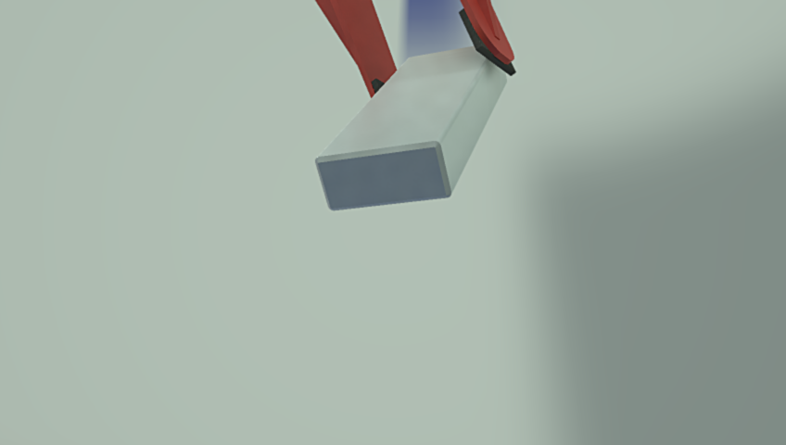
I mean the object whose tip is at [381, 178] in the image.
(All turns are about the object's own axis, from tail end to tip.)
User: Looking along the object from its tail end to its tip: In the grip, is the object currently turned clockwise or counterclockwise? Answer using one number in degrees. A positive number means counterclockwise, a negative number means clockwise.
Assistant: 27
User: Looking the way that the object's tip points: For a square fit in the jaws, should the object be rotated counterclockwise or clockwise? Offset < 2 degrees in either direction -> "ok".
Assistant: clockwise
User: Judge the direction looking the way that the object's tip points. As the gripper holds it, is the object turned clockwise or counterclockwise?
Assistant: counterclockwise
